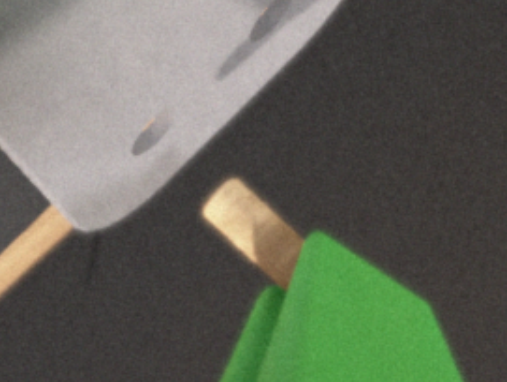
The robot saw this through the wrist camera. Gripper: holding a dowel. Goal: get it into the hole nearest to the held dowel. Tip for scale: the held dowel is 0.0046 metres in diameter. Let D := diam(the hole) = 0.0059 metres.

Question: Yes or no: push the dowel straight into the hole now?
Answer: Yes. It's lined up and straight, so slide it straight in.
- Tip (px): (218, 195)
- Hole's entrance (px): (155, 131)
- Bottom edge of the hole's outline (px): (133, 154)
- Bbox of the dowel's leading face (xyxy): [201, 176, 235, 213]
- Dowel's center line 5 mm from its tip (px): (258, 231)
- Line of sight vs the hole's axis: 73°
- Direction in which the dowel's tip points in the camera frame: [-0.73, -0.68, 0.06]
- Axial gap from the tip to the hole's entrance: 8.4 mm
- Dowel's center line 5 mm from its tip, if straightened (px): (258, 231)
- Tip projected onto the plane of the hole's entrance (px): (153, 133)
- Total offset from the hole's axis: 0.3 mm
